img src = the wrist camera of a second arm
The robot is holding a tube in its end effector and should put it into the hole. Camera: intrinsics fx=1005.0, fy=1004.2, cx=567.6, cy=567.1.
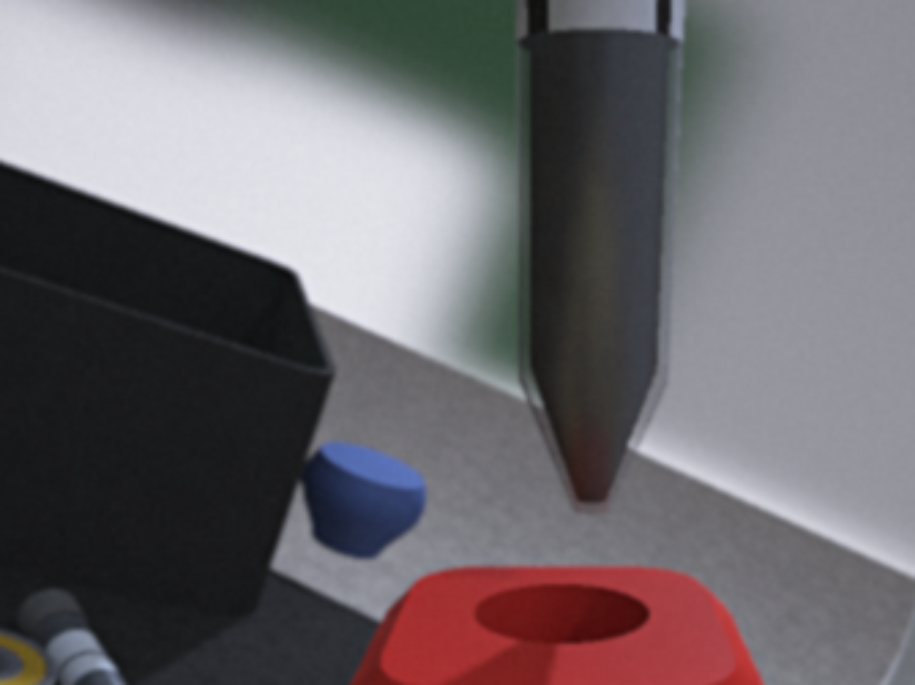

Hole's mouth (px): [561, 611]
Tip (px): [591, 509]
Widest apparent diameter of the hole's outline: 176 px
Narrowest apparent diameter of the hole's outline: 60 px
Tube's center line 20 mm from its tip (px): [595, 243]
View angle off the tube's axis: 75 degrees
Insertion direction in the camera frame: [-0.01, 0.95, 0.30]
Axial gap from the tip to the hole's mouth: 6.7 mm
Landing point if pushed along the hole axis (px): [590, 590]
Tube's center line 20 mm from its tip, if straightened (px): [595, 243]
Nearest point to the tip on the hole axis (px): [562, 525]

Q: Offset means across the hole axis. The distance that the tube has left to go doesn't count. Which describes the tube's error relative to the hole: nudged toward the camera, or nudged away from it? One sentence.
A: It's nudged away from the camera.

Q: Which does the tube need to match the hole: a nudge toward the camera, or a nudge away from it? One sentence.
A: It needs a nudge toward the camera.
